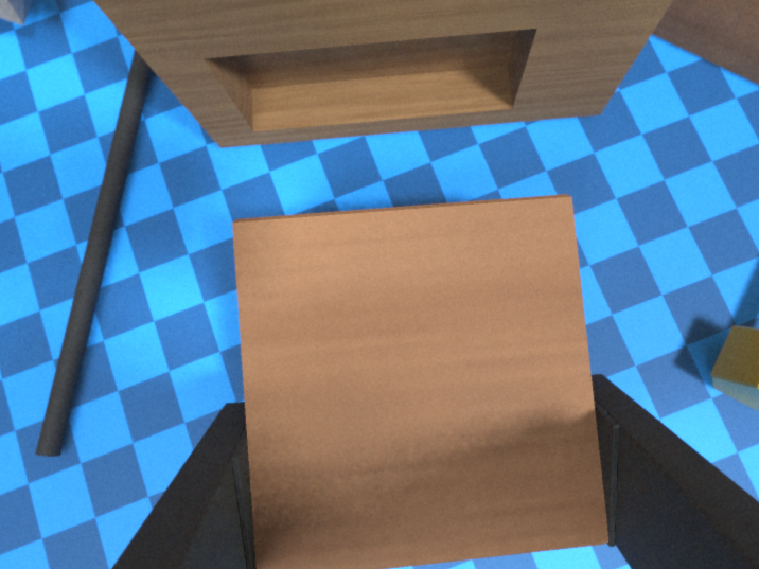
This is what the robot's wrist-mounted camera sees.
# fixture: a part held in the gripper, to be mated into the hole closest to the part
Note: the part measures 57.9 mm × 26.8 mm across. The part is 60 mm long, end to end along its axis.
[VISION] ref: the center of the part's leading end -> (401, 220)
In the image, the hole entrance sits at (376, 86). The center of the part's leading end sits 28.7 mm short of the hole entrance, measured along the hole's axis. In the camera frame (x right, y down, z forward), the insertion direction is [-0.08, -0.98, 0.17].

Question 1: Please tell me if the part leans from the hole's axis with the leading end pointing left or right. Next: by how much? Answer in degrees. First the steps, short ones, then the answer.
Leading end at (401, 220)
50 mm back along its center line: (424, 482)
If it were straight, that would be at (422, 489)
The difference has a component of 3.4 px right
At about 5.45 px/mm, that's 3.4 / 5.45 = 0.6 mm
Its tail end leans asin(0.6 / 50) = 1° that way, so its leading end points left
So: left, 1 degree

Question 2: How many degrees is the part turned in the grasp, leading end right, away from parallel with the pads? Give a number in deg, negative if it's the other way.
-1

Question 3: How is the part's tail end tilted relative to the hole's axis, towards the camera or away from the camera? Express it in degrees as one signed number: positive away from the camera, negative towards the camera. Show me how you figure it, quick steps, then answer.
If it were straight, the part would be seen about 73° from end-on
It's seen about 79° from end-on
Its tail end leans 79 - 73 = 6° away from the camera, so its leading end points towards the camera
So: +6

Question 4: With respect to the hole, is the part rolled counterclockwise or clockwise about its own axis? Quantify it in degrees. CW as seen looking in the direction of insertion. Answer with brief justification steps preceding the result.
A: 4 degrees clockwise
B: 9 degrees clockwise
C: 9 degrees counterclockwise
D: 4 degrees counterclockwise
Across its leading end, its midline runs from (254, 232) to (544, 209)
Matched to the hole, that would run from (257, 234) to (547, 207)
So it's rolled about 4° clockwise
So: A

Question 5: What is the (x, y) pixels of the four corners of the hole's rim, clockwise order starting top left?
(203, 58), (537, 28), (512, 108), (253, 131)

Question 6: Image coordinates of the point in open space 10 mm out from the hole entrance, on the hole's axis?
(379, 132)

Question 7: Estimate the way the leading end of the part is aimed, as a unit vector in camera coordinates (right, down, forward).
[-0.09, -0.99, 0.06]

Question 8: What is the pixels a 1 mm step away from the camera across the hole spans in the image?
2.7

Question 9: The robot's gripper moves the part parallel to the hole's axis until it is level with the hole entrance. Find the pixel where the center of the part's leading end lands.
(391, 85)
